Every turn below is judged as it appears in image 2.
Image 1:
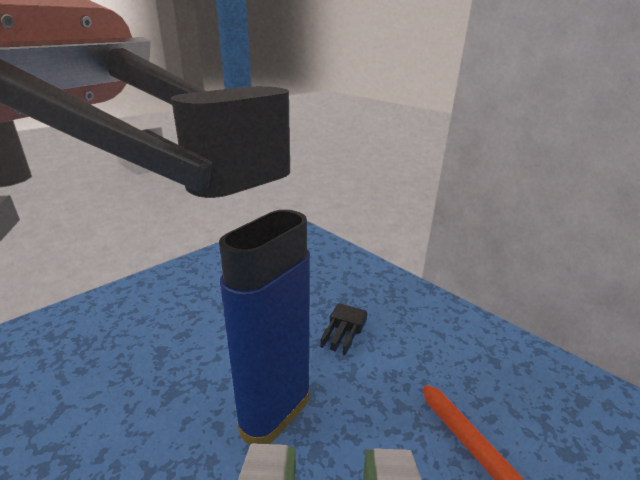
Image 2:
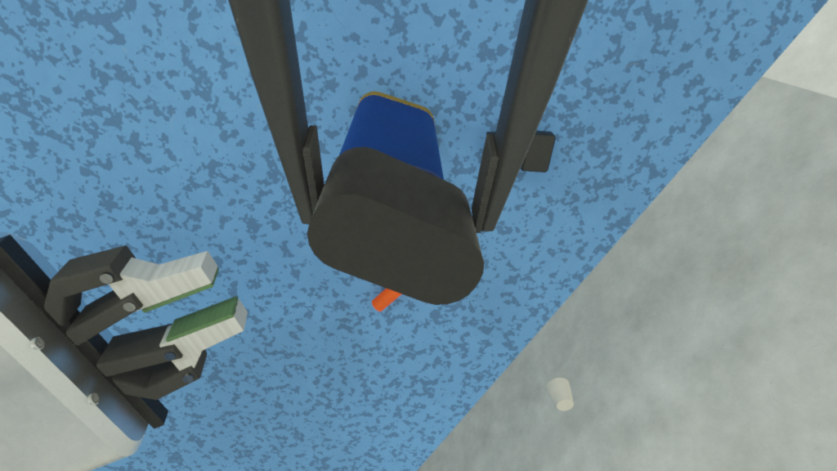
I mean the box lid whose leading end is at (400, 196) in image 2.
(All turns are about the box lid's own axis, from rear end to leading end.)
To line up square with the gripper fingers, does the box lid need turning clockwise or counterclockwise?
counterclockwise

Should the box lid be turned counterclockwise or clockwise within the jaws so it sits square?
counterclockwise
